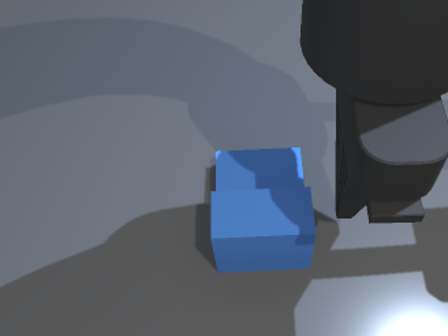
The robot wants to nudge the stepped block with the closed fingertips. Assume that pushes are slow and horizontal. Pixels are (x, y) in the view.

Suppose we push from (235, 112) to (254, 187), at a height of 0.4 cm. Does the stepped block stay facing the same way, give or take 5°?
Yes
